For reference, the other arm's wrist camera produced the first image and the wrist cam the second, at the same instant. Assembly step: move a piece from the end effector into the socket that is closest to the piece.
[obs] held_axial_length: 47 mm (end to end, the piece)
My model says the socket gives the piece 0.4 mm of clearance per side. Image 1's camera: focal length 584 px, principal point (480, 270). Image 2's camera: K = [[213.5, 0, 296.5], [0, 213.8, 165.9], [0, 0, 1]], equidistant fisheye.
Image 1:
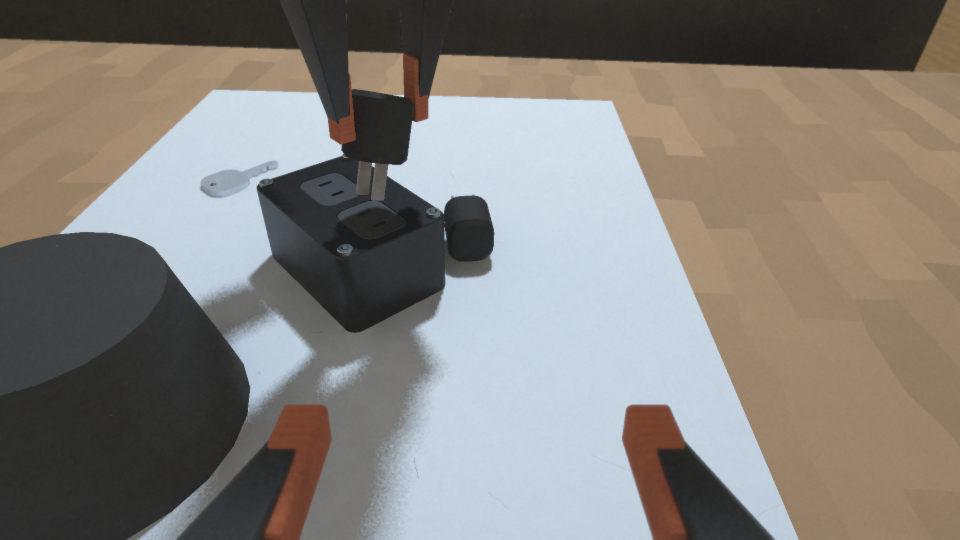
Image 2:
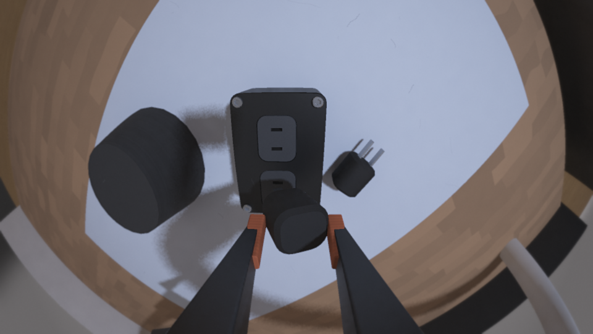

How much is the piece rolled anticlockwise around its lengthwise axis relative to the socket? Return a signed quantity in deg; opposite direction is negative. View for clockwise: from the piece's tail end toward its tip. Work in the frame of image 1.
0.7
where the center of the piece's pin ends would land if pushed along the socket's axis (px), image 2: (278, 189)
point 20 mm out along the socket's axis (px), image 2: (275, 207)
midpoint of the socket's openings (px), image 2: (278, 190)
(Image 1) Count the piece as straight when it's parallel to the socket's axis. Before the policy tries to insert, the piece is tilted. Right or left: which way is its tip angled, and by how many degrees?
Left, 12.4 degrees
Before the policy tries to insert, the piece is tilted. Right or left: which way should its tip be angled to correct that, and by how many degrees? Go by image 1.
Right, 12.4 degrees
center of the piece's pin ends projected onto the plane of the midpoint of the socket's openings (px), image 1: (371, 217)
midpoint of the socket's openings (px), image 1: (371, 218)
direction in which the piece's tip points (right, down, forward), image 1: [-0.16, 0.96, 0.24]
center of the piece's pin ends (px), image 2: (277, 198)
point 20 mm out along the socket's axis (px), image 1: (367, 181)
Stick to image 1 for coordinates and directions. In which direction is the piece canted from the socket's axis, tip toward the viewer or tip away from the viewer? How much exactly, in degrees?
toward, 20.9°
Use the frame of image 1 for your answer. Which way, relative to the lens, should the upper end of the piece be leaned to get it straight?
Toward the lens
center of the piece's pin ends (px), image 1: (369, 198)
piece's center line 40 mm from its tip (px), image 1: (379, 110)
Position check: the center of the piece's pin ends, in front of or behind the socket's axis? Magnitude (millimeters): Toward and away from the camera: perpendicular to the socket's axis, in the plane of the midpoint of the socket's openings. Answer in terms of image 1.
behind, 1 mm
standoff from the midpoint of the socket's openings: 11 mm
